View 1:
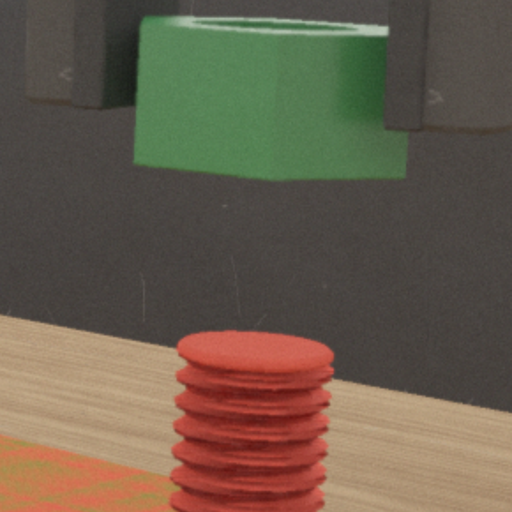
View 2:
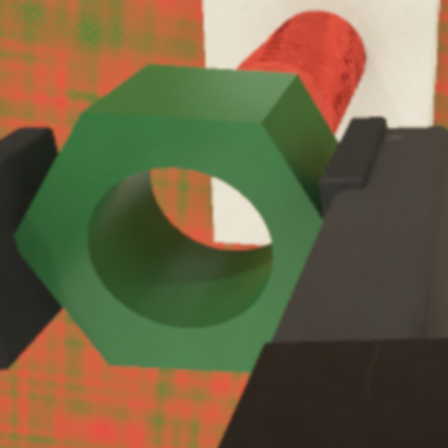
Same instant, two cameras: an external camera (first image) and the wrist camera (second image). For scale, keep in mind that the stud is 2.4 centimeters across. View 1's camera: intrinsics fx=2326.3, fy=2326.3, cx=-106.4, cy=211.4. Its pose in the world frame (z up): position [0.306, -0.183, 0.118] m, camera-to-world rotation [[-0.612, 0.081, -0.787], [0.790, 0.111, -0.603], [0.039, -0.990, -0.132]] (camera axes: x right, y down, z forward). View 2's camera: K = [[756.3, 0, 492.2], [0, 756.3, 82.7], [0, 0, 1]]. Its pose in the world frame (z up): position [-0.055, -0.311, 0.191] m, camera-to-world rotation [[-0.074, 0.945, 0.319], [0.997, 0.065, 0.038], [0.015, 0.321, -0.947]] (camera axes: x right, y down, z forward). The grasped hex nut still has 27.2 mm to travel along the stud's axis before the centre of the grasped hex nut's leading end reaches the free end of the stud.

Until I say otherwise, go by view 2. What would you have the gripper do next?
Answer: It's lined up and straight, so push it straight on.
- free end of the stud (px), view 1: (255, 344)
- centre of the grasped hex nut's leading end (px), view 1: (266, 163)
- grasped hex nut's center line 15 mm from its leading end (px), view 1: (272, 62)
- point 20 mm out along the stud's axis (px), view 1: (263, 212)
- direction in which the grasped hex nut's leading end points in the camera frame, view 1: [-0.04, 0.99, 0.13]
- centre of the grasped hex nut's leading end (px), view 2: (228, 182)
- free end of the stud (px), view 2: (273, 120)
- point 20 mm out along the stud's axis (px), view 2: (242, 163)
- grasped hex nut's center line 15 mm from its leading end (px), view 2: (195, 230)
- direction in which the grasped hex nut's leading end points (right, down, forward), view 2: [-0.02, -0.32, 0.95]
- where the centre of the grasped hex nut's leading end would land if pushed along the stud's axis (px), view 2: (273, 120)
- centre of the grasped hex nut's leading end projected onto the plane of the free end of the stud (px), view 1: (255, 344)
